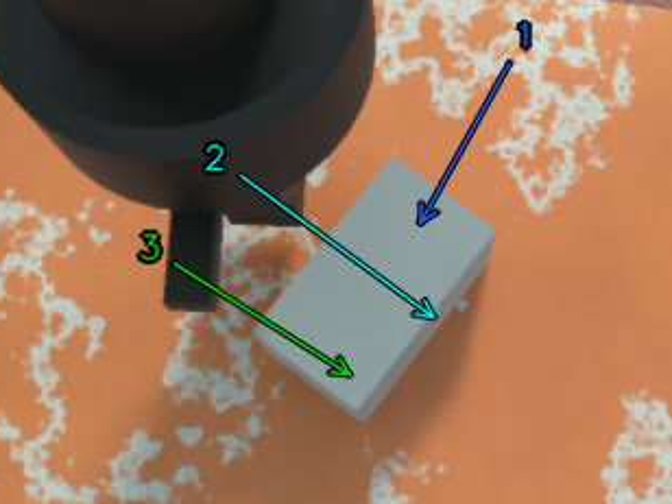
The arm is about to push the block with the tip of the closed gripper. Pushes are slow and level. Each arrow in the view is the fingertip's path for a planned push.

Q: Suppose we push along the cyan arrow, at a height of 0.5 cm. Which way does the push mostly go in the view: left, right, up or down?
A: right

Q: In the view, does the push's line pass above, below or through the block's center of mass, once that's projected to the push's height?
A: Above it

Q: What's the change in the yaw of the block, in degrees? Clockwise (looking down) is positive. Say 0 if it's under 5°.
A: 38
